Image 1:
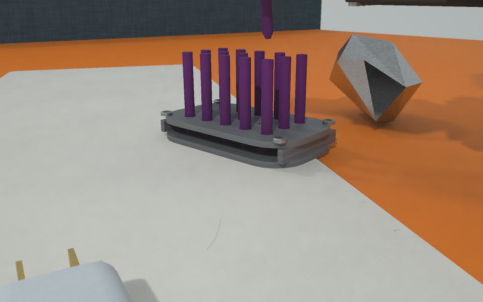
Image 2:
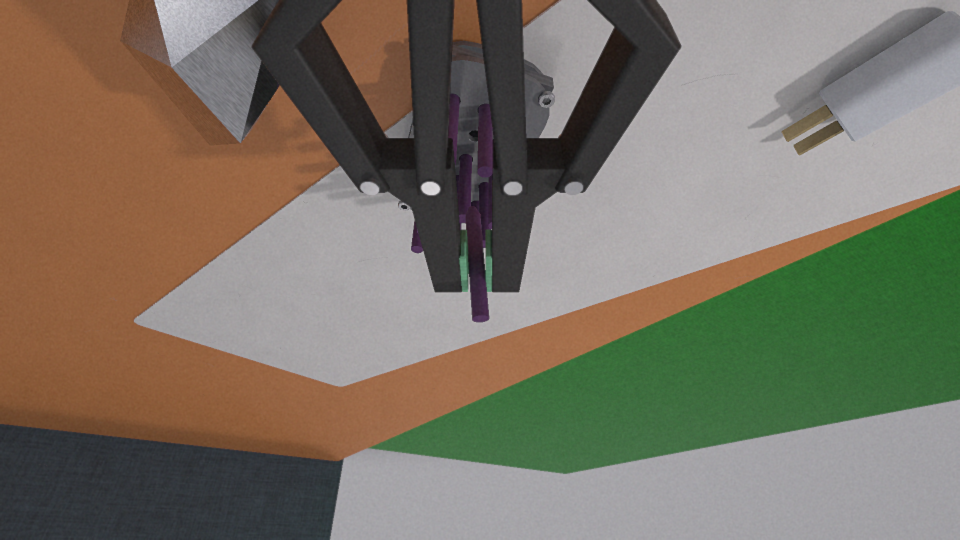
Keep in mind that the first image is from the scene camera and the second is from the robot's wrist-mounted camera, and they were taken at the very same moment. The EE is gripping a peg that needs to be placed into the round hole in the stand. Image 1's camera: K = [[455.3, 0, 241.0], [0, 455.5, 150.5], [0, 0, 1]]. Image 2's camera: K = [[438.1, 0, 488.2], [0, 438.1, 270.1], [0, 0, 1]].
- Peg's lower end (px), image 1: [268, 38]
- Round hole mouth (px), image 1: [262, 123]
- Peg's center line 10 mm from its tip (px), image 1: [266, 18]
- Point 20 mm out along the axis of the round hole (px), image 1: [263, 85]
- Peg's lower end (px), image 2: [472, 208]
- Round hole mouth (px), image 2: [475, 136]
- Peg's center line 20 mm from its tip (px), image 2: [475, 252]
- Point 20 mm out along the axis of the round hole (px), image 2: [474, 168]
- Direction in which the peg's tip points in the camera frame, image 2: [-0.08, -0.86, 0.50]
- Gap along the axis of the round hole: 44 mm
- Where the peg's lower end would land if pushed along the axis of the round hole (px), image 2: [474, 131]
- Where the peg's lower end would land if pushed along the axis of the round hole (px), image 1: [267, 123]
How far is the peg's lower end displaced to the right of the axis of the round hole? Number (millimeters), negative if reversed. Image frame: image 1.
2
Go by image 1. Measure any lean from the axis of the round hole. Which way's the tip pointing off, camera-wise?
Away from the camera.
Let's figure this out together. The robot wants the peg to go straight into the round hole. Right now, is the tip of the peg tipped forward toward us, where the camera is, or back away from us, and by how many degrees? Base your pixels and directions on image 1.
Back away from us, 3 degrees.
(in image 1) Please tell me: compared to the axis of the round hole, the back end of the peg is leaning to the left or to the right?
Left
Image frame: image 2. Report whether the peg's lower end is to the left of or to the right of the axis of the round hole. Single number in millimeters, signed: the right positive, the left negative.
0
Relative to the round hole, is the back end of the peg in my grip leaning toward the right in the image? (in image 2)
Yes
